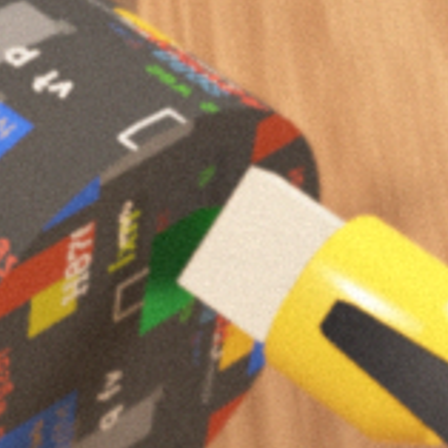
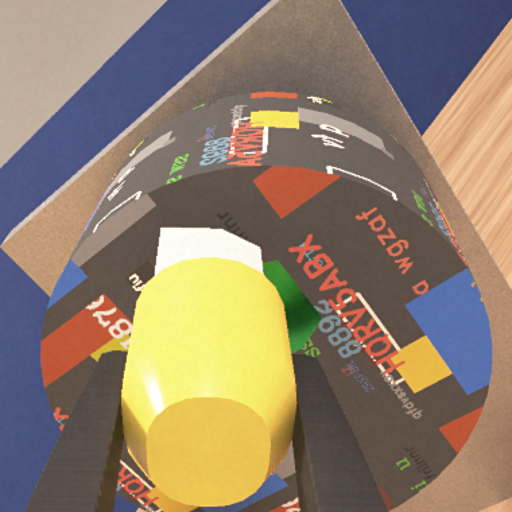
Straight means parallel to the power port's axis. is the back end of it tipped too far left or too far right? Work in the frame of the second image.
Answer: right

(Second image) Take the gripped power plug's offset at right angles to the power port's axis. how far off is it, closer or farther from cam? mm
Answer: closer, 8.2 mm

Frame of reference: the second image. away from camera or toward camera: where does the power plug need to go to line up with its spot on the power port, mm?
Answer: away from camera, 8.2 mm

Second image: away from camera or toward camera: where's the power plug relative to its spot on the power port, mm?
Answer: toward camera, 8.2 mm

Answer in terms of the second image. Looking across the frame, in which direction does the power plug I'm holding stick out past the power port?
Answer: To the left.

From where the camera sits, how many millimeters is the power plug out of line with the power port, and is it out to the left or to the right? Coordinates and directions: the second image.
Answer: 8.4 mm, to the left

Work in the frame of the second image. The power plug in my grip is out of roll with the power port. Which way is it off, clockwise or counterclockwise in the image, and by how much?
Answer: Clockwise, by 40°.
